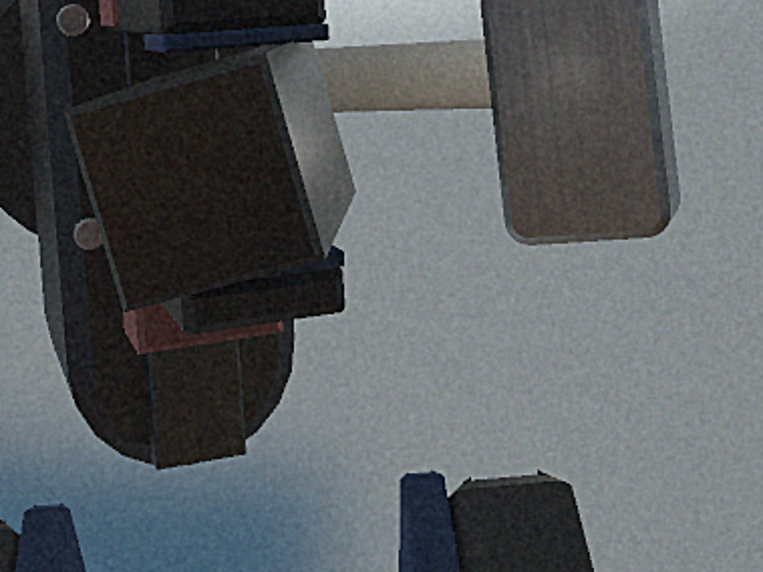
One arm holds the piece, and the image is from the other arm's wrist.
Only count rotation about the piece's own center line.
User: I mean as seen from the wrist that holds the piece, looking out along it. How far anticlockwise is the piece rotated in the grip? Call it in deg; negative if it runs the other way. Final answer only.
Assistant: -12
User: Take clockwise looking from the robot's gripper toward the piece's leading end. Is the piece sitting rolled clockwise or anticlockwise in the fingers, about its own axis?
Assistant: clockwise
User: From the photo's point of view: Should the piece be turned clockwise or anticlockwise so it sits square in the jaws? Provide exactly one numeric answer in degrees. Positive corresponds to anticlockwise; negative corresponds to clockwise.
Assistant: -12
